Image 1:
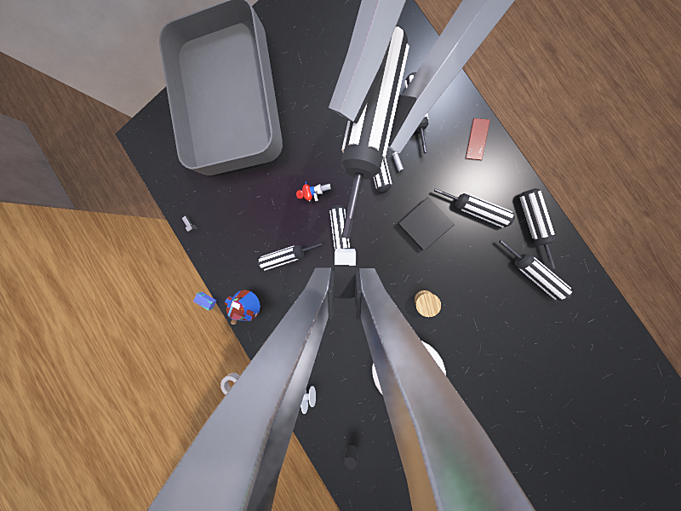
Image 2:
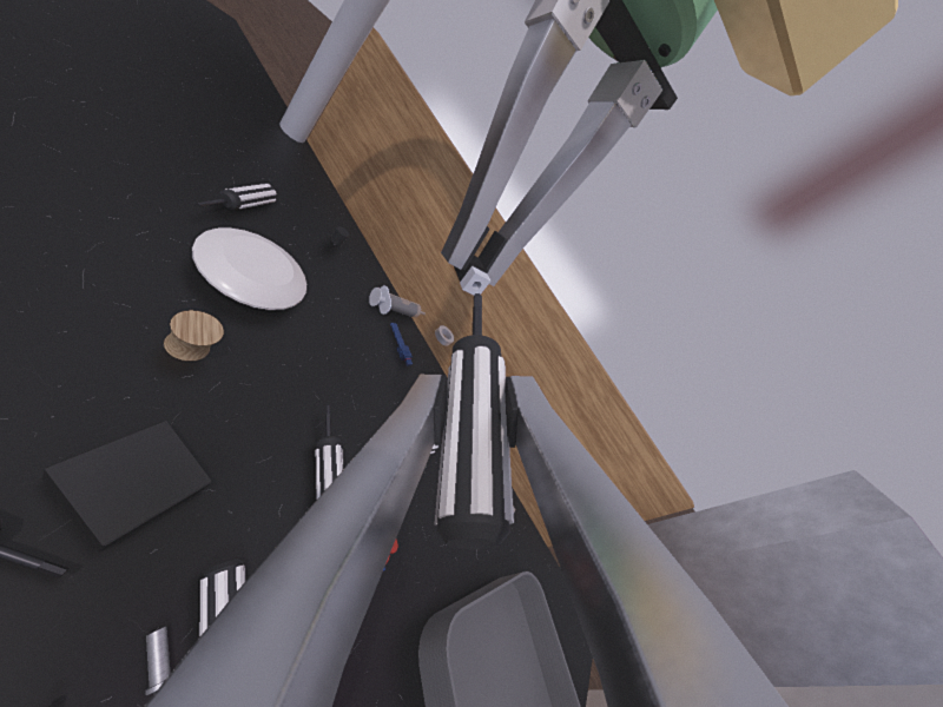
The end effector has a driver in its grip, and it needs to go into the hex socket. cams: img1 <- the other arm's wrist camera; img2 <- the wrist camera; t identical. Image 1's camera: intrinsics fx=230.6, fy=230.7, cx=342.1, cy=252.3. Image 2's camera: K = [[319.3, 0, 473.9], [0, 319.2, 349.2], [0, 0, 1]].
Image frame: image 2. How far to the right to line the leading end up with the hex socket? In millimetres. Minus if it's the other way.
+1.7
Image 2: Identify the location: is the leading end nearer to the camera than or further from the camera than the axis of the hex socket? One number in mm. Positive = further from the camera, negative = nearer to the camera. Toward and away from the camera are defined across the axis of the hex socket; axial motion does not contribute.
+1.2
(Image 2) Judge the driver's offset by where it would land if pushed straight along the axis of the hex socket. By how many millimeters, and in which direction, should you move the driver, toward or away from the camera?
1.2 mm toward the camera
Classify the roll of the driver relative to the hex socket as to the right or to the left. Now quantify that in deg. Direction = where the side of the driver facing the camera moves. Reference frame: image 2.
Unclear from this view: probably between 28° left and 5° right. I'd look again from closer, or from another side.
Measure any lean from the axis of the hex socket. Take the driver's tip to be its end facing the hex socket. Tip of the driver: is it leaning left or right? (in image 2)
Right.
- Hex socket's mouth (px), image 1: [345, 250]
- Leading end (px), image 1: [345, 237]
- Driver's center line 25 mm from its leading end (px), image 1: [355, 190]
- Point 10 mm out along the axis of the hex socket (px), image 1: [345, 230]
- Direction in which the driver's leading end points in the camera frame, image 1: [-0.21, 0.98, -0.01]
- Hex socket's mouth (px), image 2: [476, 285]
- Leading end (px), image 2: [477, 295]
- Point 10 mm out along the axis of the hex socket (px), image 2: [482, 297]
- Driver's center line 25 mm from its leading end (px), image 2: [476, 332]
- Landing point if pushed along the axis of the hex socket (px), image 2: [474, 288]
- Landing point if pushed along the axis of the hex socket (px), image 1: [345, 249]
